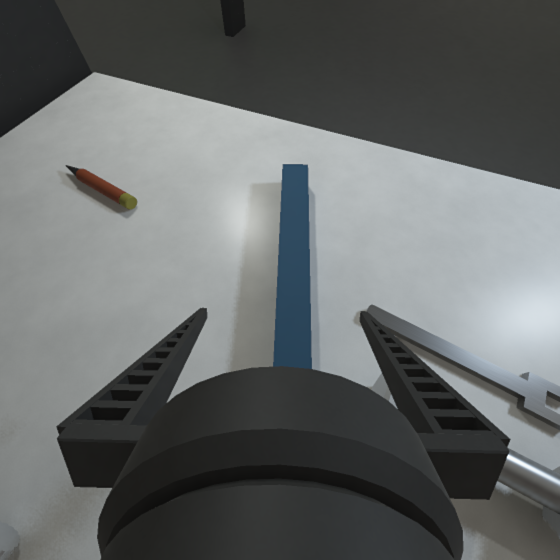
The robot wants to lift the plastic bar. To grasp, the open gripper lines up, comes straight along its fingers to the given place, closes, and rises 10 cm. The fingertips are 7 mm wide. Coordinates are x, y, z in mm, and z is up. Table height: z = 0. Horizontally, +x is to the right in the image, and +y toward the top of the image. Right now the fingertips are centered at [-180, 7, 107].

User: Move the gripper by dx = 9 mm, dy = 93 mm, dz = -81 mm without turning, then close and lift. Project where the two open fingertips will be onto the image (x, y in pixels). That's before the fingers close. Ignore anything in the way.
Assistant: [245, 259] and [336, 260]

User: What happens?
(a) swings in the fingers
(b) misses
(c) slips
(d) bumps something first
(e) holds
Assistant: e

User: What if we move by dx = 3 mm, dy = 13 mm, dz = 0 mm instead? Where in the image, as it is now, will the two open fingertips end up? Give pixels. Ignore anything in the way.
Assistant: [214, 293] and [361, 296]

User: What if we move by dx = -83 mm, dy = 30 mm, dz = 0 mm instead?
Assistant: [88, 270] and [227, 273]
